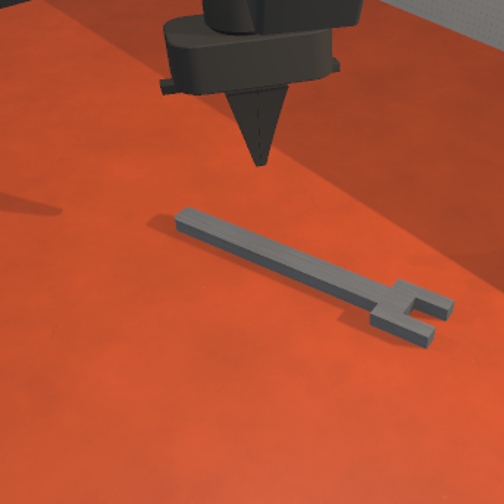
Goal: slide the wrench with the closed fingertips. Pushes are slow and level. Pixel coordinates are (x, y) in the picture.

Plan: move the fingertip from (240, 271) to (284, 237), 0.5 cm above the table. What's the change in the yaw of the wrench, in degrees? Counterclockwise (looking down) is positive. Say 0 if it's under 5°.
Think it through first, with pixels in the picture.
In the picture, it goes mostly right.
The center of mass is at (312, 271).
The push's line passes above the center of mass.
Pushing right, above the center of mass, turns it clockwise.
Answer: -20
